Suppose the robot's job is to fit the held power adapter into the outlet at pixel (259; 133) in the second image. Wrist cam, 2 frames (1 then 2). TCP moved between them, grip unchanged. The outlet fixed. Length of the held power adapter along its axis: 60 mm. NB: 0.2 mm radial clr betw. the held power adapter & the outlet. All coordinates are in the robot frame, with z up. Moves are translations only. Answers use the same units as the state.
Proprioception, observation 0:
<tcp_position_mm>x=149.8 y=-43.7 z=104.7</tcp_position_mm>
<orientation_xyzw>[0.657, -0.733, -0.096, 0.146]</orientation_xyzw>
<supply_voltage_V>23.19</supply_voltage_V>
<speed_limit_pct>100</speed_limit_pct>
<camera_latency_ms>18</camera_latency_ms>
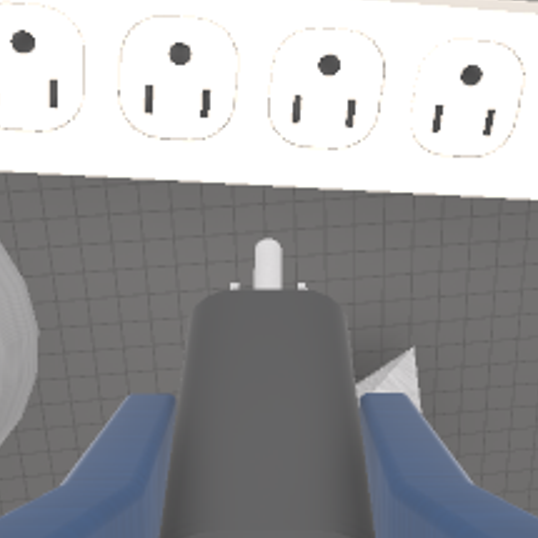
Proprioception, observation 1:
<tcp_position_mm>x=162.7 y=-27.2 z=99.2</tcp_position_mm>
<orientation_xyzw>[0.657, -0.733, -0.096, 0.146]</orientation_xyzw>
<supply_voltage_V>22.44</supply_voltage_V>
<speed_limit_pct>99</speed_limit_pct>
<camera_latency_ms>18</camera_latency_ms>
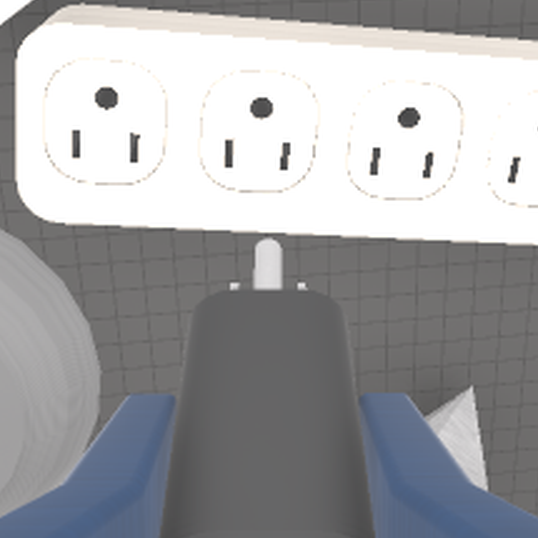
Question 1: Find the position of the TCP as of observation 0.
x=149.8 y=-43.7 z=104.7
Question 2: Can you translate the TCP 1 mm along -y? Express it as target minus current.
x=0.0 y=-1.0 z=0.0
